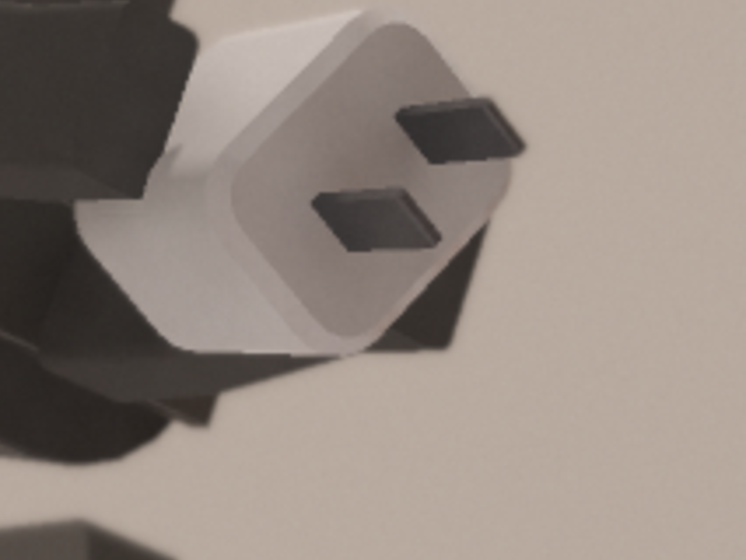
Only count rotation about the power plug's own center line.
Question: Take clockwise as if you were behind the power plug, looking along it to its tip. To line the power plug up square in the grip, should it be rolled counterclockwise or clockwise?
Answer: clockwise
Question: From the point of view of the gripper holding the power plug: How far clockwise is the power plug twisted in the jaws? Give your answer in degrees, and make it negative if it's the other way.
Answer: -25
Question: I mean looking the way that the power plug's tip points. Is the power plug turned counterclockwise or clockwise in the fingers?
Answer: counterclockwise
